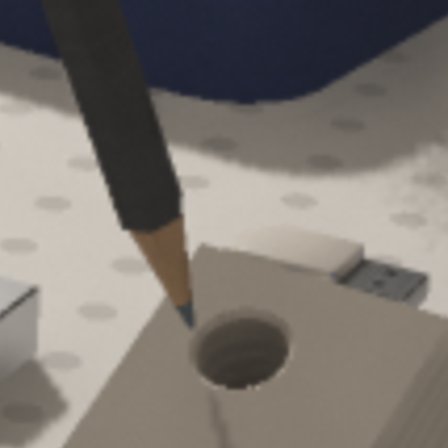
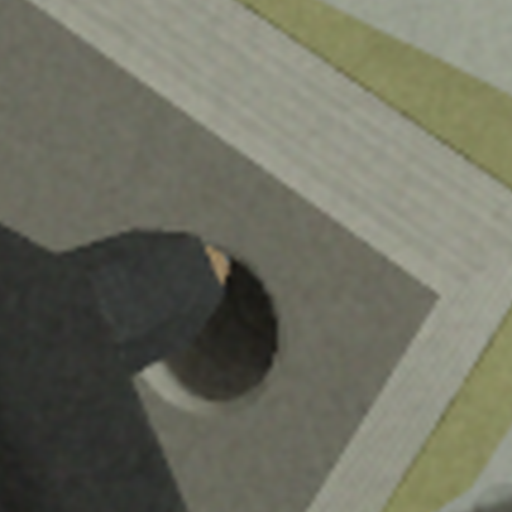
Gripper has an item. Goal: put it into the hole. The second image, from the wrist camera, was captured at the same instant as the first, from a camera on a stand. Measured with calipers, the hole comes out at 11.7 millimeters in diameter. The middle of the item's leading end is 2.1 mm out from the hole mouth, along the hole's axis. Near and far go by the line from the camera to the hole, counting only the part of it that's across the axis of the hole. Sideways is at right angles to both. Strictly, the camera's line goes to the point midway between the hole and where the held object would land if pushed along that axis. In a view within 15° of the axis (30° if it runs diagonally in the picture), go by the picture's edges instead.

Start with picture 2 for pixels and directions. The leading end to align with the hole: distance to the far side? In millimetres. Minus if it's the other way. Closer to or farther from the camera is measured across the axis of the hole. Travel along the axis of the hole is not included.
5.2

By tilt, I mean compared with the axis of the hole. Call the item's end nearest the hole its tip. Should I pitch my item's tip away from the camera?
No.

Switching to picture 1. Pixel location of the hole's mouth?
(241, 349)

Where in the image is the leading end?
(191, 327)

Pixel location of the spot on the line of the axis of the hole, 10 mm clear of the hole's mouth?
(229, 295)

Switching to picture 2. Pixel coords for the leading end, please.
(224, 261)

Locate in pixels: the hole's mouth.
(202, 328)

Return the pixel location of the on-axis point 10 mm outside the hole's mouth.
(145, 357)

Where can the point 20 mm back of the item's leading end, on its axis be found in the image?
(156, 289)

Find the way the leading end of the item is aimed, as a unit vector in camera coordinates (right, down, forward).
[0.35, -0.01, 0.94]

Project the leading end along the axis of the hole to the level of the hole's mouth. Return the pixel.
(236, 255)

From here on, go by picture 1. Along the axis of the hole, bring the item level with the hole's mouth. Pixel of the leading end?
(194, 338)

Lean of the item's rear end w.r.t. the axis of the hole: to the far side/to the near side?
Far side

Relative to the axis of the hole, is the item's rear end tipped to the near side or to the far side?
Far side

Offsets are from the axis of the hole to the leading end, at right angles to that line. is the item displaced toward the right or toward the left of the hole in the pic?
toward the left

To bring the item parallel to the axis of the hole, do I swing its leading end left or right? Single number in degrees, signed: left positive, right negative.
5

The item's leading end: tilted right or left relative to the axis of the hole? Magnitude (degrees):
5 deg right
